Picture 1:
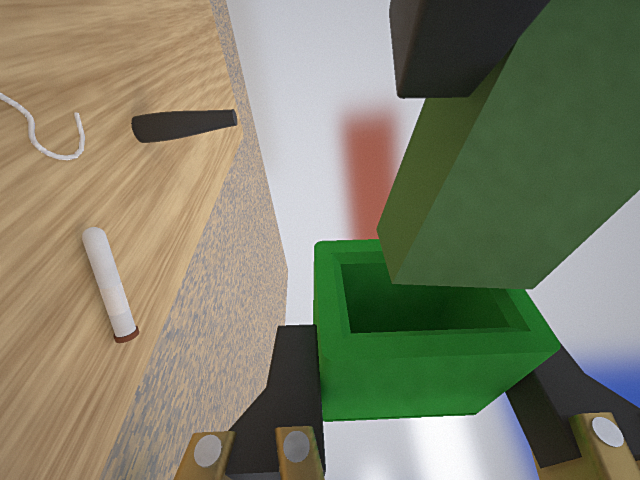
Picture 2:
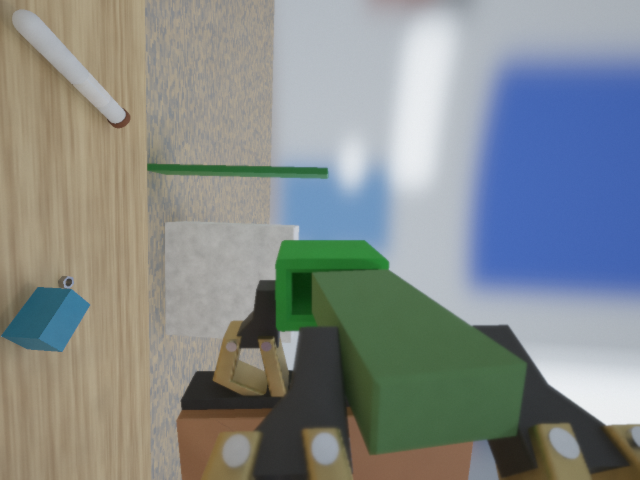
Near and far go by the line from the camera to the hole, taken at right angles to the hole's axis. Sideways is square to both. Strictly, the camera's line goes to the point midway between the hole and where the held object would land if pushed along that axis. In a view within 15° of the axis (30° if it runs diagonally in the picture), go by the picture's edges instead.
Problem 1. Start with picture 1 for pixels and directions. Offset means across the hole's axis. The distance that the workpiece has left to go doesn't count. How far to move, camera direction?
6.9 mm toward the camera.
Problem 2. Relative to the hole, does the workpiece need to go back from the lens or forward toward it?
Forward toward the lens, 6.9 mm.
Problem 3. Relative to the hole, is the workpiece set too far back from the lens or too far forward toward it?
Too far back from the lens, 6.9 mm.
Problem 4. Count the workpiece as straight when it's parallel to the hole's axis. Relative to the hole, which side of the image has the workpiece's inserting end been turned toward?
Left
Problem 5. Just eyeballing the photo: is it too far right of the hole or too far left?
It's too far right.
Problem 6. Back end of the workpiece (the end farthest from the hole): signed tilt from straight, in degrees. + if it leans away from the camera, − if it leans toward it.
4°
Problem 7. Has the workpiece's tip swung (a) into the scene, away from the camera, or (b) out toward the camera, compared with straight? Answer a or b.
b
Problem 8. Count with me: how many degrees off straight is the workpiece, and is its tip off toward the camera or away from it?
4 degrees, toward the camera.
